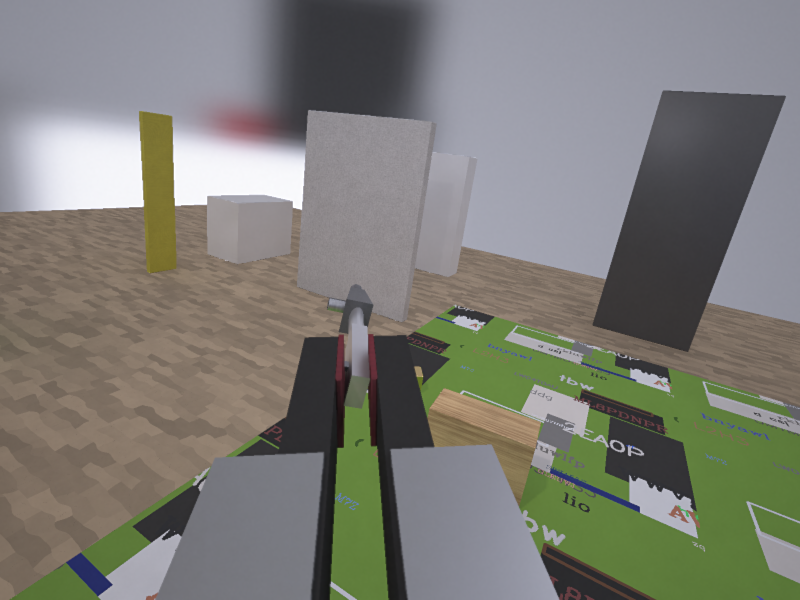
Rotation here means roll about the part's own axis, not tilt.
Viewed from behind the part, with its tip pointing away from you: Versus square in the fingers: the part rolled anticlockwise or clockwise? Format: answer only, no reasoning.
Clockwise
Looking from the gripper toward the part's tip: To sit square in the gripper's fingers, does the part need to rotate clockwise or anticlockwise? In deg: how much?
Anticlockwise, 13°
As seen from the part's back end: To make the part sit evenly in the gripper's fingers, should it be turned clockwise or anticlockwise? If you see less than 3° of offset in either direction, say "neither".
Anticlockwise
